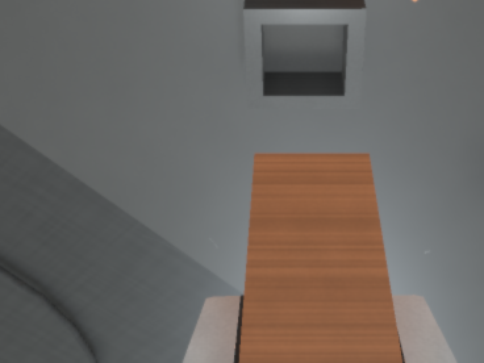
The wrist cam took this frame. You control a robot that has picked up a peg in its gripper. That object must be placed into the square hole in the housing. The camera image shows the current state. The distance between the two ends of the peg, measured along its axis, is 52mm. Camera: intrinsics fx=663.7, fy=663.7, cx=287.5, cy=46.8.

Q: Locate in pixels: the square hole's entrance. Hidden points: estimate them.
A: (304, 61)
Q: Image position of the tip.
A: (310, 196)
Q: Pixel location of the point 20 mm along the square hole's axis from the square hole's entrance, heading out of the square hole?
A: (306, 101)
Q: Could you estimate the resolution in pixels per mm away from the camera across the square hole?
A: 2.9
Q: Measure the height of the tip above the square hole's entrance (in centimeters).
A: 5.58
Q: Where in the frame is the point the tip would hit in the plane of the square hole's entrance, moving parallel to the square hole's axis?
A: (304, 61)
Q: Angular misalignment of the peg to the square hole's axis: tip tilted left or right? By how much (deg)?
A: 0.3° right
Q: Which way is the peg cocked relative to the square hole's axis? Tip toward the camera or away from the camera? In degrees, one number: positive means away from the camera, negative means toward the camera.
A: 0.3
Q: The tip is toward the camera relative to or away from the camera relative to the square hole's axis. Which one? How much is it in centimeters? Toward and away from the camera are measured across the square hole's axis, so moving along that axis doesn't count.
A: 0.00 cm
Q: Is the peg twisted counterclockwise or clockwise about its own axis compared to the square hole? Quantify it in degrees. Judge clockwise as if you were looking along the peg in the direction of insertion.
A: 0.0°
